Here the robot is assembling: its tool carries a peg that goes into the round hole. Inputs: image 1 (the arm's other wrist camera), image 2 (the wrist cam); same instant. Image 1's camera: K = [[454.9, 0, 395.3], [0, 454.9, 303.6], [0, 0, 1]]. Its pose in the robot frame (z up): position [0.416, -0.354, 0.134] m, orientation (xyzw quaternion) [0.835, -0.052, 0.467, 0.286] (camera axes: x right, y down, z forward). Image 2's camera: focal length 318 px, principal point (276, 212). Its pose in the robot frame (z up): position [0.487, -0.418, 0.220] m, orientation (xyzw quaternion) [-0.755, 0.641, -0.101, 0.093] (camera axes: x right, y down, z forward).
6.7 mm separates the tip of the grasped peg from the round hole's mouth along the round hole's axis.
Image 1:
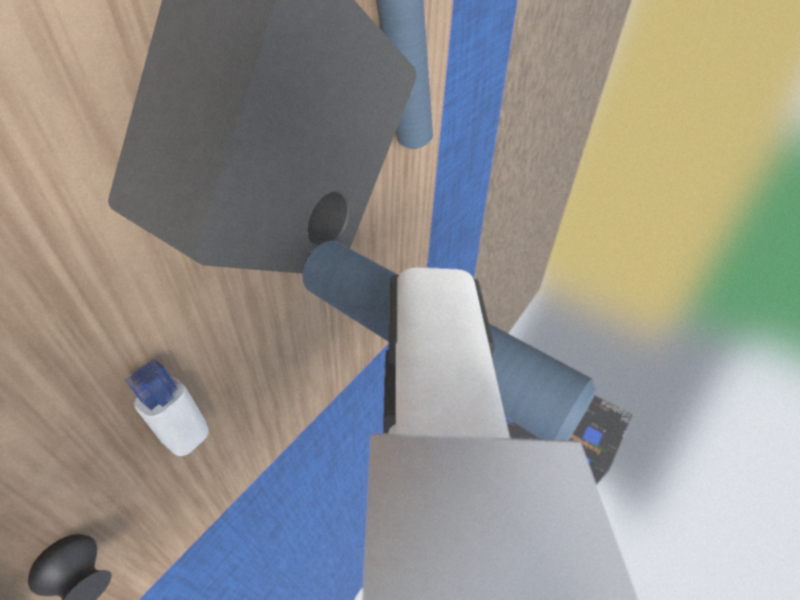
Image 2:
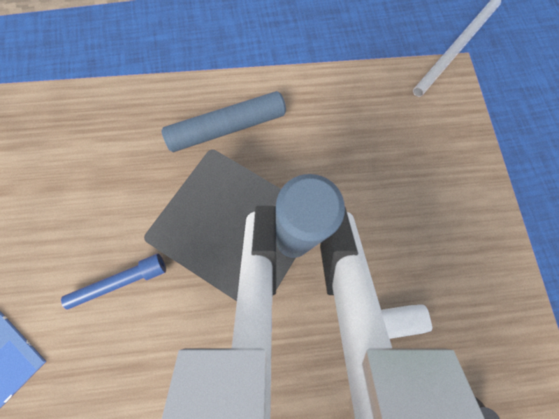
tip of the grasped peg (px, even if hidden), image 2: (293, 240)
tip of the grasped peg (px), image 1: (320, 264)
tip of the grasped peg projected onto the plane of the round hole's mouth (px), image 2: (292, 242)

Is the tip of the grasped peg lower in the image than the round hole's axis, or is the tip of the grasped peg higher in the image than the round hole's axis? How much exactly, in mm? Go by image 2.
lower, 12 mm

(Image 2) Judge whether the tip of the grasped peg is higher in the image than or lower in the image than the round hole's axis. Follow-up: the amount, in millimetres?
lower, 12 mm
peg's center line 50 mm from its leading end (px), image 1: (441, 335)
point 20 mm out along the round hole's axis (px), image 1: (375, 242)

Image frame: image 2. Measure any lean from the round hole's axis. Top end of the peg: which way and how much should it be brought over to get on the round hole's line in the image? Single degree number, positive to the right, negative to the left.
2°

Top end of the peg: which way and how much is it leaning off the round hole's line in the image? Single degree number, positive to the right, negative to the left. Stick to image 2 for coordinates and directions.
-2°
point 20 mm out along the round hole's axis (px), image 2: (277, 212)
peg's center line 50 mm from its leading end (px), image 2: (300, 227)
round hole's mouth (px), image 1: (329, 220)
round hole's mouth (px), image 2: (276, 222)
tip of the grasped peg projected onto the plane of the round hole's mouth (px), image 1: (305, 257)
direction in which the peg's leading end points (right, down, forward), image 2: [0.00, 0.19, 0.98]

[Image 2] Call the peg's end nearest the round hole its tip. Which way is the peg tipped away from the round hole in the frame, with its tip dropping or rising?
rising

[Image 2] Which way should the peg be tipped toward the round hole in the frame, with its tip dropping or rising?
dropping
